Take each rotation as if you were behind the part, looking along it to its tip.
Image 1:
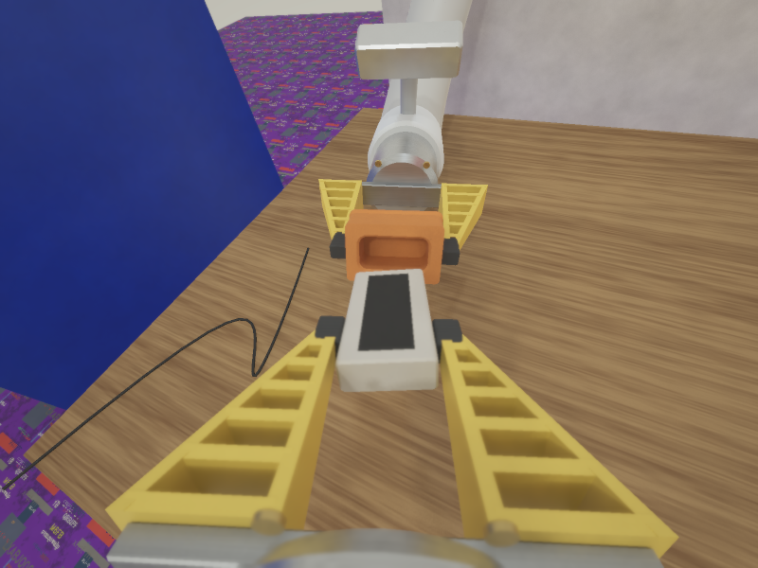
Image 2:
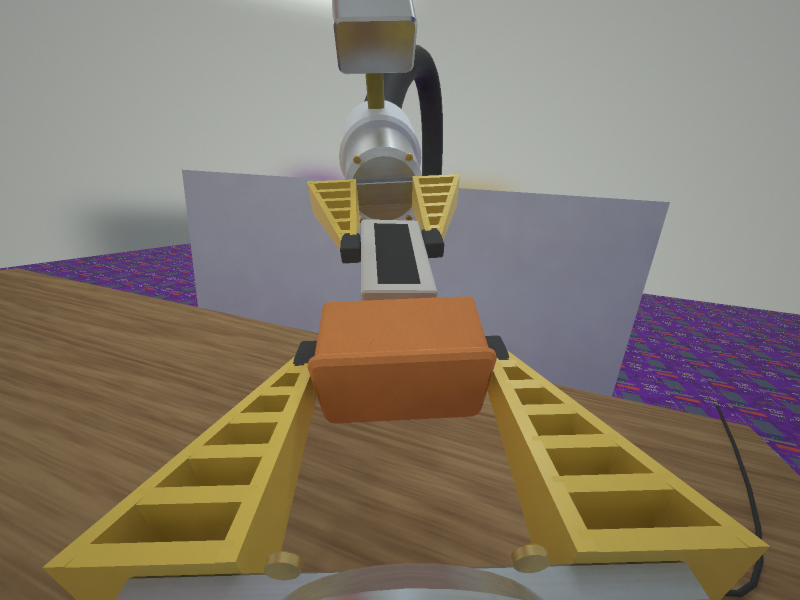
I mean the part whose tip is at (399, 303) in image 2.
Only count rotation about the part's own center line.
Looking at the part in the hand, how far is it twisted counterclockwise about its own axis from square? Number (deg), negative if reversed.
+5.3
